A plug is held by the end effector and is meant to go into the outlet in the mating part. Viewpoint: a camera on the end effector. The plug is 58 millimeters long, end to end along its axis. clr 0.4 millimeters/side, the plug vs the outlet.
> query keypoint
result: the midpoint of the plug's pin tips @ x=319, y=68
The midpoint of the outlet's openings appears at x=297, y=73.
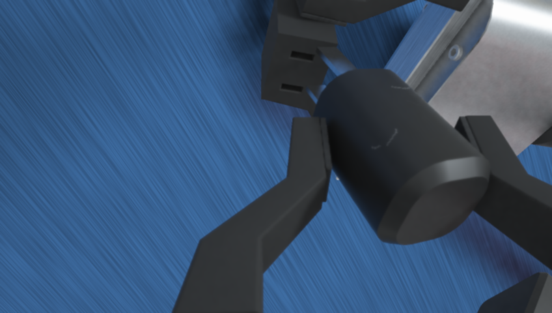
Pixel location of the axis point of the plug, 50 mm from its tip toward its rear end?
x=418, y=185
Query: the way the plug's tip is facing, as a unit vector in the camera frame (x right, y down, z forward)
[-0.36, -0.65, 0.67]
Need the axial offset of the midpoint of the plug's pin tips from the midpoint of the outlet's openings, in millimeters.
3.2 mm
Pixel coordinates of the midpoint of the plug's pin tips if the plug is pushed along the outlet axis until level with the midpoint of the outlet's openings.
x=319, y=61
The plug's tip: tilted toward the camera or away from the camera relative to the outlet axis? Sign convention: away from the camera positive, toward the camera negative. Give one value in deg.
+3
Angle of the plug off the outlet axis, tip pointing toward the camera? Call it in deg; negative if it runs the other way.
-3
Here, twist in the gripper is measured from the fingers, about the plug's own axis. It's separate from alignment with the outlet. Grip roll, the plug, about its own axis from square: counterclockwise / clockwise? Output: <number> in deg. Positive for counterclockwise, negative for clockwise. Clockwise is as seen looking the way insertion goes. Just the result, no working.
-11
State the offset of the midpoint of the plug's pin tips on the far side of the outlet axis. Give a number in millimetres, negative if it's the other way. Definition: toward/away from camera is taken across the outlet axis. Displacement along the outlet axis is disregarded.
-3.4
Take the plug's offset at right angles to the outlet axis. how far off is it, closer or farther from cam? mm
closer, 3.4 mm
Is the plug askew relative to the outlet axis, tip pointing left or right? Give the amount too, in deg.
Left, 21°
